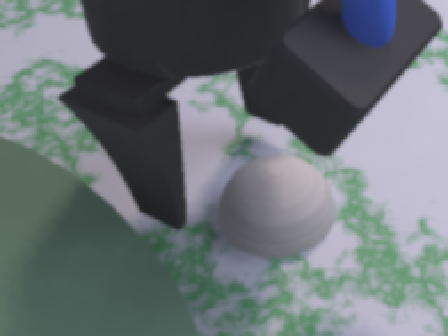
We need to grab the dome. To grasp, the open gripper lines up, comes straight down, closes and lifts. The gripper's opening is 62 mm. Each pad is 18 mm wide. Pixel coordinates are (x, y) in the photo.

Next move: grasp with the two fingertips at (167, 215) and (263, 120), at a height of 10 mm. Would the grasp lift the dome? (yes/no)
no
